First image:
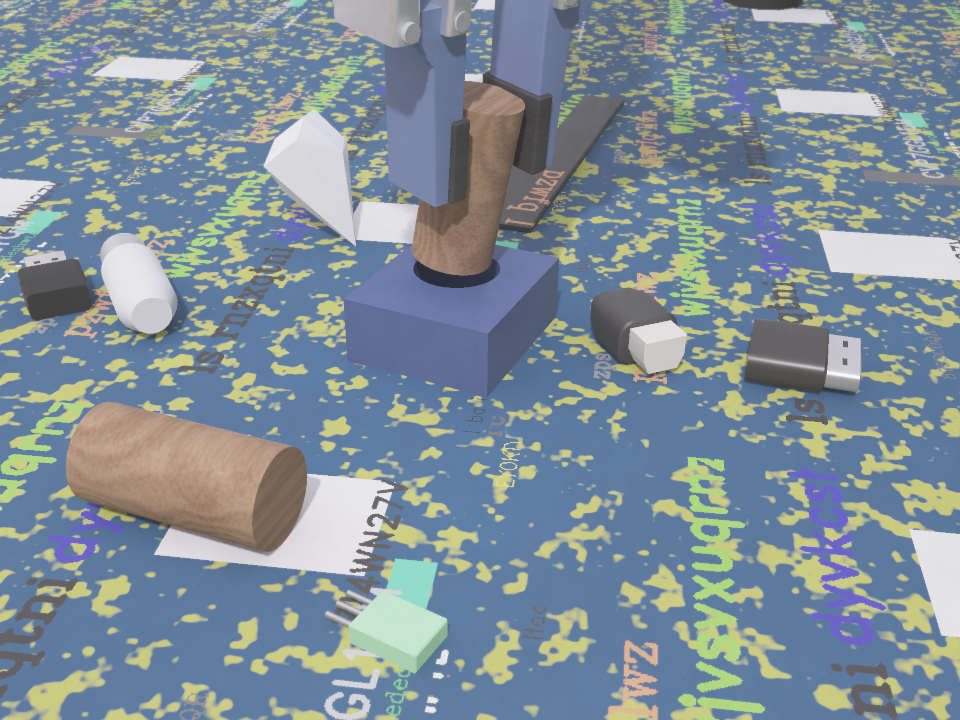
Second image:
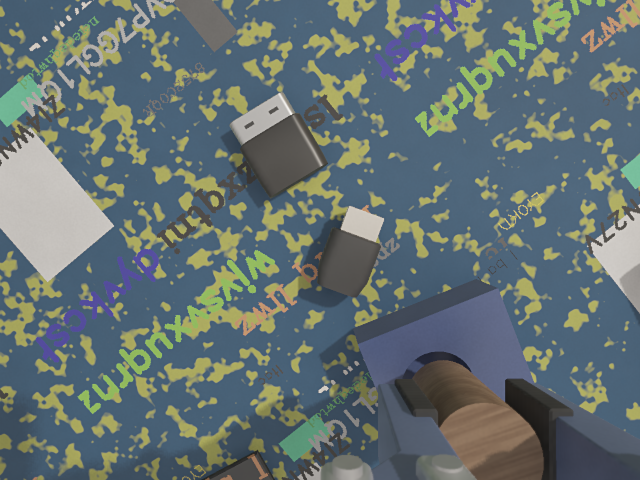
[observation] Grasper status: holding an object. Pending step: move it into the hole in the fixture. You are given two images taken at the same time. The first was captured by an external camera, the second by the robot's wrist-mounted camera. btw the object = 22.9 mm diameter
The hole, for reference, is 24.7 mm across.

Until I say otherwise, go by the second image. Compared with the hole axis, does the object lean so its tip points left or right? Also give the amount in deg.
Right, 6°
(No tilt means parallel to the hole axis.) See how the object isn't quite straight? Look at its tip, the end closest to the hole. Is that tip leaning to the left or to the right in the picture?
Right
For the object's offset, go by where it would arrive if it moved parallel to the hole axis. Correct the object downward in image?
No
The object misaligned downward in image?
Yes
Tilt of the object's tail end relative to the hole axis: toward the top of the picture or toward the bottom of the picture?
Up
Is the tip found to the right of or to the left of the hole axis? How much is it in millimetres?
Right, 1 mm
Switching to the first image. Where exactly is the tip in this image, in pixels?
(451, 254)
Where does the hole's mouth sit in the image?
(456, 268)
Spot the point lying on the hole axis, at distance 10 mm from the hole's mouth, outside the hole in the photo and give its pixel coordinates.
(456, 235)
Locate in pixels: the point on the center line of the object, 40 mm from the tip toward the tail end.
(477, 121)
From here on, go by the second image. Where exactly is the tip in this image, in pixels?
(444, 396)
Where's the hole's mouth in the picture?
(438, 387)
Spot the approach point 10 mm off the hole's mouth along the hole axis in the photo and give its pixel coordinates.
(447, 401)
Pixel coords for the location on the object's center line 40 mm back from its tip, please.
(478, 446)
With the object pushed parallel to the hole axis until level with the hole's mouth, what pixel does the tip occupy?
(440, 391)
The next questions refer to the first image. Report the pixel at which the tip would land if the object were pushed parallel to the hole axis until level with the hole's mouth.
(451, 267)
